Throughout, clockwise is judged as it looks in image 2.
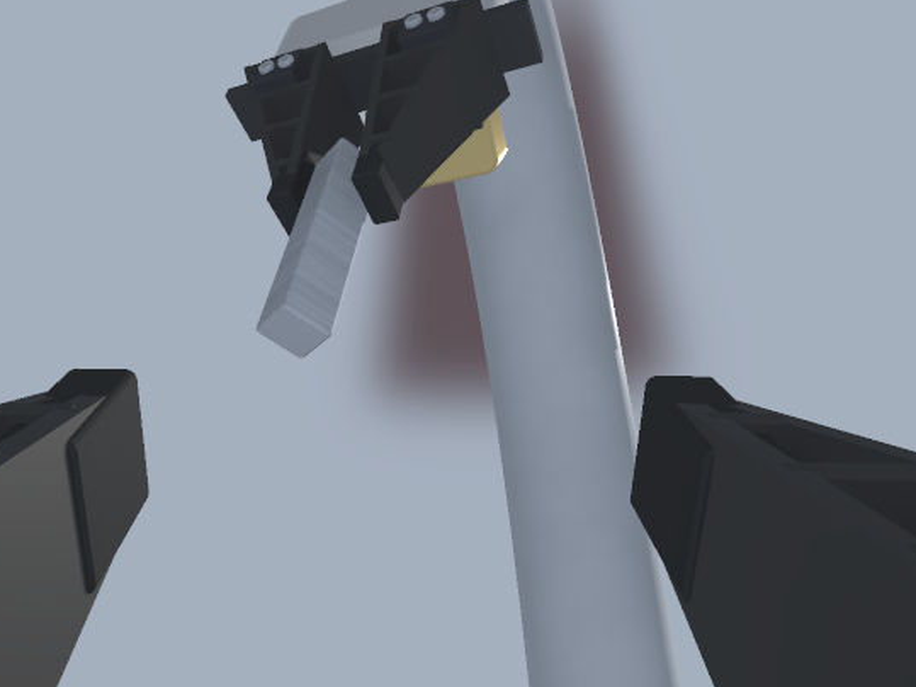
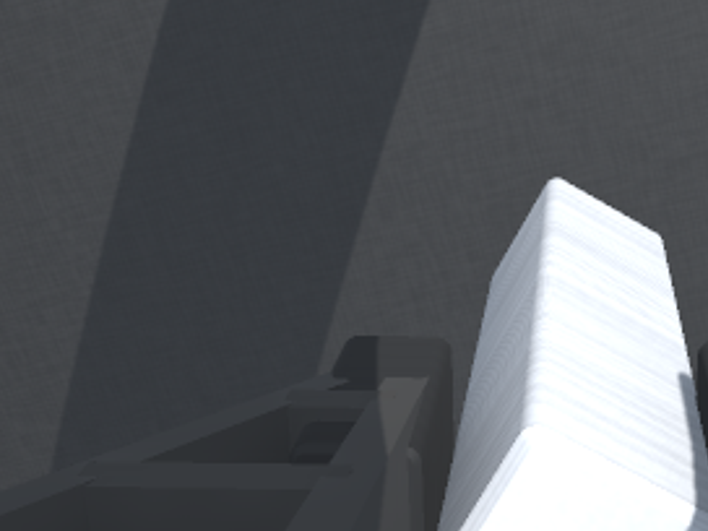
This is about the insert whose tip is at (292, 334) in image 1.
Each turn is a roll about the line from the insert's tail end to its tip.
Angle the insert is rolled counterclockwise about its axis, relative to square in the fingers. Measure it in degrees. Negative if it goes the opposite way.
-29.5

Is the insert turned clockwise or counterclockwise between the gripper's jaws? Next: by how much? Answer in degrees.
clockwise, 29.5°
